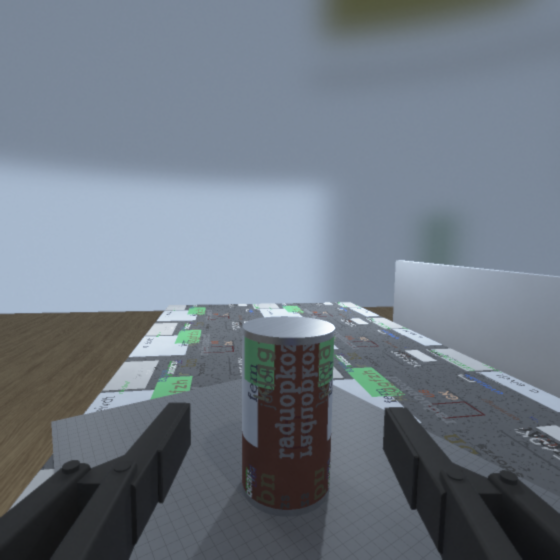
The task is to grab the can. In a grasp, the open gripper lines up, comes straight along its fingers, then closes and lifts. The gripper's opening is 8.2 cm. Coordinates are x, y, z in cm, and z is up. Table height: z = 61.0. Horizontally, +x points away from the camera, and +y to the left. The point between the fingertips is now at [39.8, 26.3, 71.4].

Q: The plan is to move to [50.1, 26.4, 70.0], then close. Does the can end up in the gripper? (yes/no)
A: yes

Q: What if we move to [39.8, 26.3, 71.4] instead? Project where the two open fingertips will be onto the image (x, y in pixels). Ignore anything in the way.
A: [191, 423] and [383, 427]

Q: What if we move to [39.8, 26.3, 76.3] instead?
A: [189, 311] and [388, 314]

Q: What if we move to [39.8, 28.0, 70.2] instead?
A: [152, 449] and [342, 453]

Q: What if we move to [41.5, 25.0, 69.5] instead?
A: [228, 444] and [399, 448]

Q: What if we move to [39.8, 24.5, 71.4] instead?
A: [234, 424] and [426, 428]

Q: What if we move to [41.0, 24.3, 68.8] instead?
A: [241, 464] and [416, 468]

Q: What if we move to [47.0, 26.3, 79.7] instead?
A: [218, 233] and [354, 235]

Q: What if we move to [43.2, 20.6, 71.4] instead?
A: [317, 392] and [475, 396]
